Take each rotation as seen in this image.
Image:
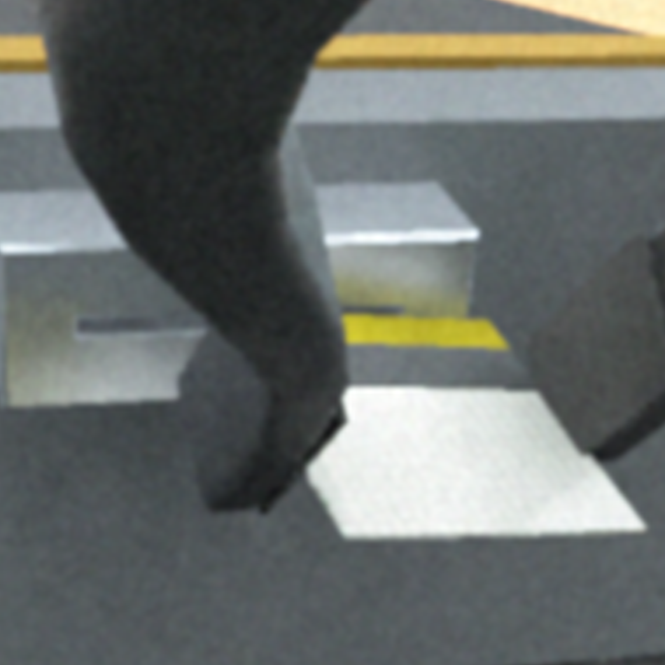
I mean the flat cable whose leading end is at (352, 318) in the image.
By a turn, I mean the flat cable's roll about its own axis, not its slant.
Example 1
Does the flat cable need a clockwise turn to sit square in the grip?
no
